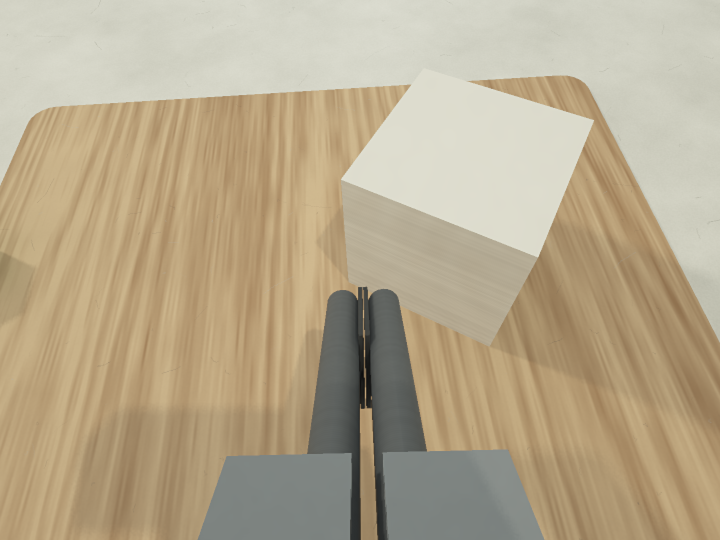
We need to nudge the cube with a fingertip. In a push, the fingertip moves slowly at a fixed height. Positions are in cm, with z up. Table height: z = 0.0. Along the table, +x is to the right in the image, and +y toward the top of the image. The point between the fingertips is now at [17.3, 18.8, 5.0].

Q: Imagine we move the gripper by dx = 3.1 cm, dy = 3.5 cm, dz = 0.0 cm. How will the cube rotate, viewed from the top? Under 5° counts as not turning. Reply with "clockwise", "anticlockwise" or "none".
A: anticlockwise

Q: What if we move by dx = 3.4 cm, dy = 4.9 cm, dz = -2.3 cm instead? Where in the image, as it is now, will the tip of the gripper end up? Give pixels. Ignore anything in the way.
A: [453, 230]

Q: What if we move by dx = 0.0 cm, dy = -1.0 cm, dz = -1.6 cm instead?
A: [364, 371]
